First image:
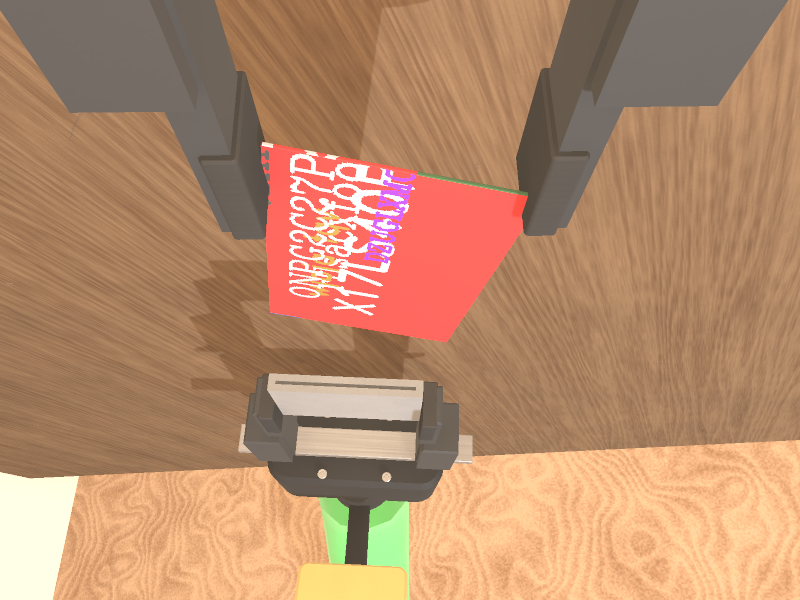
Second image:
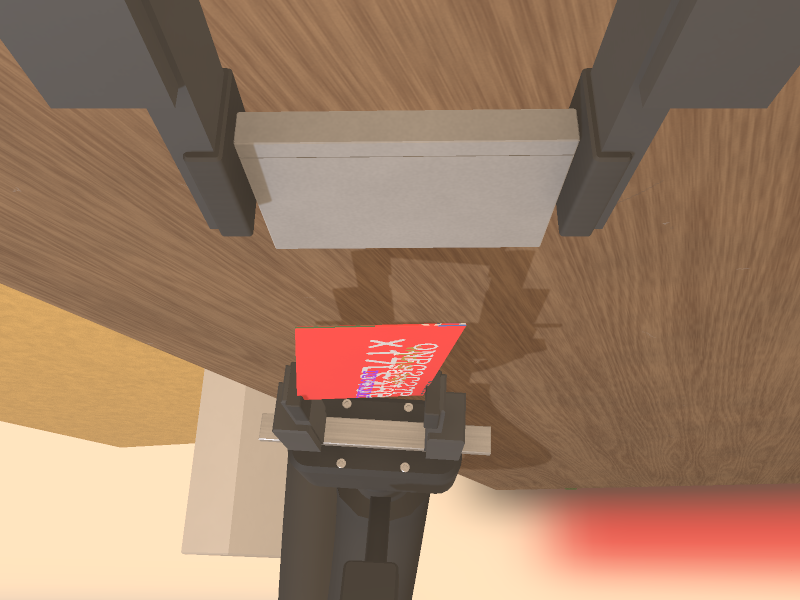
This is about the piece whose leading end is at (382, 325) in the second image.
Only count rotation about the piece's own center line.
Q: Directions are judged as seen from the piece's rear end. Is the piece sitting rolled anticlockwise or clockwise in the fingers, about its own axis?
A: clockwise

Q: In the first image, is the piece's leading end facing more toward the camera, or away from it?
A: away

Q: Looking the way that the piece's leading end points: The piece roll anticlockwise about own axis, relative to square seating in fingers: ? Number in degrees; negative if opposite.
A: -8

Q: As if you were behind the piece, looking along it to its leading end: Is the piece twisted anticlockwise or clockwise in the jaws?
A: clockwise

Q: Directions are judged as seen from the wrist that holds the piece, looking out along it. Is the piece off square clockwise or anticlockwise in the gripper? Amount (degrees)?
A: clockwise, 8 degrees
